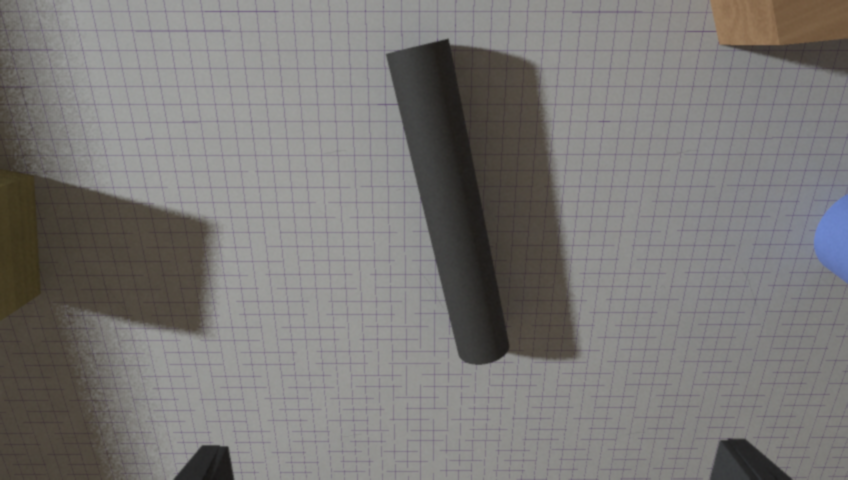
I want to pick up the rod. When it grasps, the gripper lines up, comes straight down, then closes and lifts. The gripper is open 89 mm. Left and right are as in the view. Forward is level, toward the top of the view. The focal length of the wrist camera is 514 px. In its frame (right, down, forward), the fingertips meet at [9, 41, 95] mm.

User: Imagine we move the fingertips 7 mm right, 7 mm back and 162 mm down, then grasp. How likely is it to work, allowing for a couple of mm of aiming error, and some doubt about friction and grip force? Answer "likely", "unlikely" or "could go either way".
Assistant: could go either way

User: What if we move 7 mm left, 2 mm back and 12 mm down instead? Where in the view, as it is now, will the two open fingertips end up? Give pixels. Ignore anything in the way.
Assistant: [217, 426] and [644, 421]

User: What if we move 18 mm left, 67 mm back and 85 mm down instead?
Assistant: [283, 430] and [513, 427]

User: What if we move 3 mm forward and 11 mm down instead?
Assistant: [249, 411] and [686, 406]

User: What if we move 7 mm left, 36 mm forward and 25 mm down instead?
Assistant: [216, 233] and [651, 230]

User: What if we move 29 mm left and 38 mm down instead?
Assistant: [169, 351] and [521, 347]
